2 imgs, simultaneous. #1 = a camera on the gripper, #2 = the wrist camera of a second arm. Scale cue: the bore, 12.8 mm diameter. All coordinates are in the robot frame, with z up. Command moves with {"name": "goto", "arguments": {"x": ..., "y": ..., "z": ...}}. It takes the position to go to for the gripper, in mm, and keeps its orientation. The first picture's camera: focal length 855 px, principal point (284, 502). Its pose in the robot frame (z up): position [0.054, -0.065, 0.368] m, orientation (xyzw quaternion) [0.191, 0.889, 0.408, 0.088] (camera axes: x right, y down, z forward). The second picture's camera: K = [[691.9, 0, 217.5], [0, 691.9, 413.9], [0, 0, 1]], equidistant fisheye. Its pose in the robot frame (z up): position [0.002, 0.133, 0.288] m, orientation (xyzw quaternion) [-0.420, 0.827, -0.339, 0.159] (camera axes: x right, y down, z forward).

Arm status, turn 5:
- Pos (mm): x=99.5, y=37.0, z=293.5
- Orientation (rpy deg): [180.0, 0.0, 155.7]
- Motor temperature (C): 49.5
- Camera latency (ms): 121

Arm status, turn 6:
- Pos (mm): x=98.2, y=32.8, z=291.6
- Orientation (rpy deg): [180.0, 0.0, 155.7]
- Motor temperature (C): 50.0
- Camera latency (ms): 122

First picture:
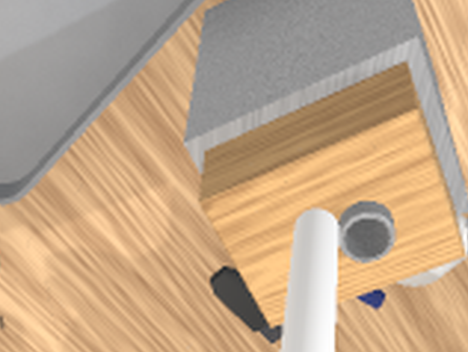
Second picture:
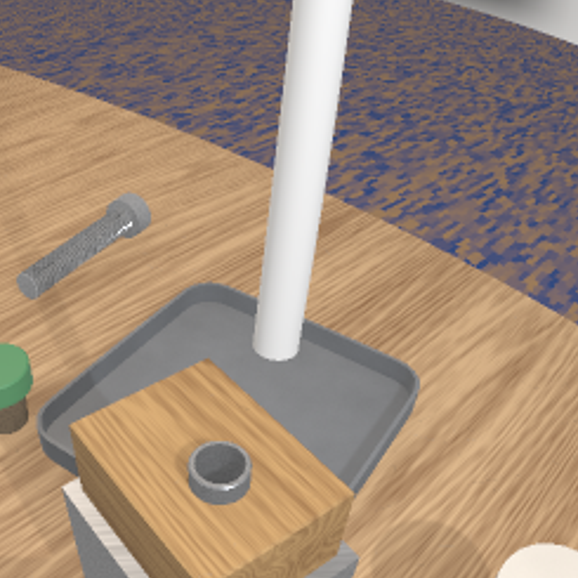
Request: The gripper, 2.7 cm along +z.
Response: {"name": "goto", "arguments": {"x": 98.2, "y": 32.8, "z": 318.6}}

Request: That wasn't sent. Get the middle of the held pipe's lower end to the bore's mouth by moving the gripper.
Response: {"name": "goto", "arguments": {"x": 91.2, "y": 54.1, "z": 269.4}}
